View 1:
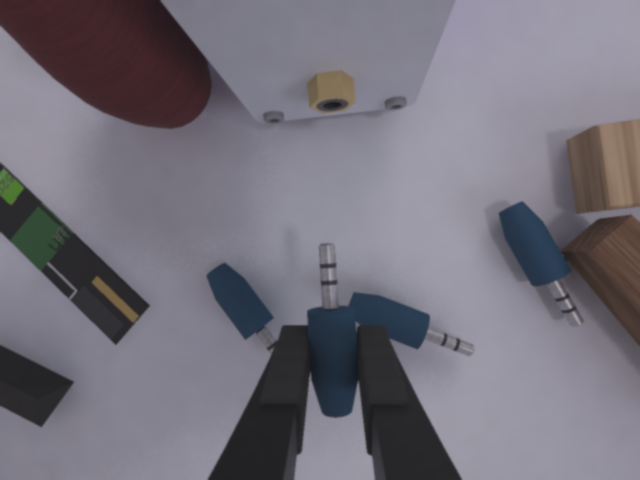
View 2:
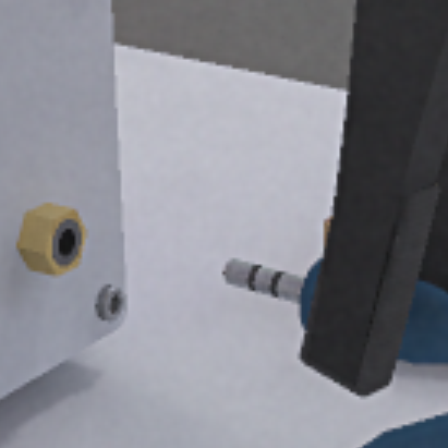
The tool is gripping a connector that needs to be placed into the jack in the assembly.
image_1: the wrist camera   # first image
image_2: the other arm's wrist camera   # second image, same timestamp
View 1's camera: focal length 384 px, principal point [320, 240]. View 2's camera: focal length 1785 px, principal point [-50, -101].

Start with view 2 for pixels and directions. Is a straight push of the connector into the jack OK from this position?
No. Shift the connector 1.4 mm toward the bottom of the picture and 4.4 mm to the far side. Then push it straight in.
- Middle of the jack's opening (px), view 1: [332, 105]
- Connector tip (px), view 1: [326, 243]
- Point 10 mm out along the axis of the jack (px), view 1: [335, 150]
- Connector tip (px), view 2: [228, 270]
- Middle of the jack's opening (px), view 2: [66, 242]
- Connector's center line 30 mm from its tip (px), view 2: [433, 326]
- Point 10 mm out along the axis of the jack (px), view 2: [122, 256]
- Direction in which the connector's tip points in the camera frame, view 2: [-0.74, -0.09, 0.67]
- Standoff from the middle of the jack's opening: 30.1 mm
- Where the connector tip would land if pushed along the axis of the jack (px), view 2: [51, 229]
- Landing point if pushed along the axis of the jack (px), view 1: [315, 101]

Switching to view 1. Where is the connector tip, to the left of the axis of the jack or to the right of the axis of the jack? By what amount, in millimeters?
Left, 3.6 mm

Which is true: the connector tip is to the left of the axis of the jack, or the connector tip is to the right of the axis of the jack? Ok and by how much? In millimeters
Left, 3.6 mm
